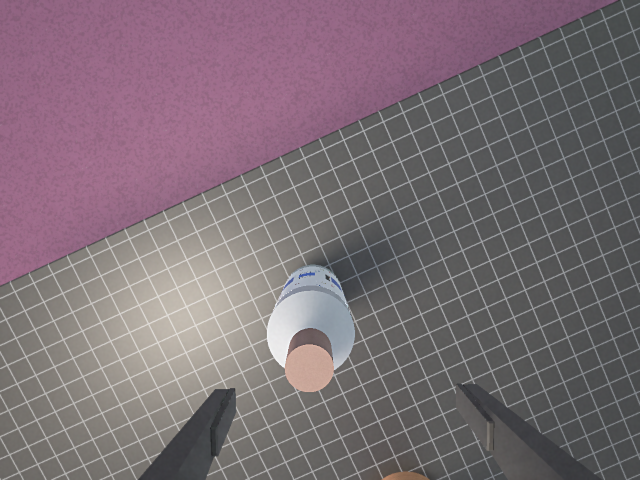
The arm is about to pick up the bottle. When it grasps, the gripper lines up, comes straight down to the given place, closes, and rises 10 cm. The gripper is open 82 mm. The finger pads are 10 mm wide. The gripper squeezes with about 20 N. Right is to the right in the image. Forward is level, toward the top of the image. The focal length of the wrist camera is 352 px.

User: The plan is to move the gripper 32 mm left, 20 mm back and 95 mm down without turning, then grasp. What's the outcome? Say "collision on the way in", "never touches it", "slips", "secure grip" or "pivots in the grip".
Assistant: secure grip
